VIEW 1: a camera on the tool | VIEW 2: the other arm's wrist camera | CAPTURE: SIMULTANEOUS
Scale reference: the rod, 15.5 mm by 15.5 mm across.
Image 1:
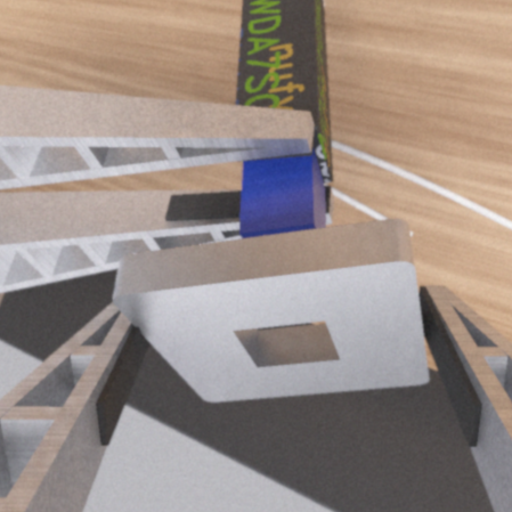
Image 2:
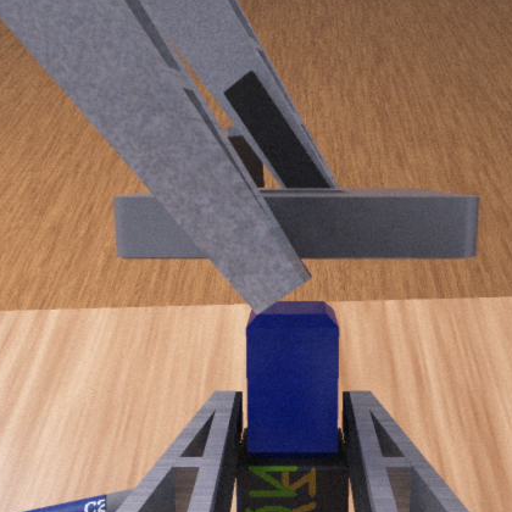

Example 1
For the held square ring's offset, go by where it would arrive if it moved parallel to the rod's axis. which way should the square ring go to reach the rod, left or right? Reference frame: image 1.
left

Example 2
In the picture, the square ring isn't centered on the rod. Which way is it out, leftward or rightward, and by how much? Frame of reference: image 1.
Rightward, 0.8 mm

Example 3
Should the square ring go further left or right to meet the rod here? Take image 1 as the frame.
left

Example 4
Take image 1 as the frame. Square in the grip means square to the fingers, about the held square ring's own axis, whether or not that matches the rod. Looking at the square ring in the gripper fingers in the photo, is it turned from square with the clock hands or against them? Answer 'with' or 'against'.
against

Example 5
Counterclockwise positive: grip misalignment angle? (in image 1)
+13°
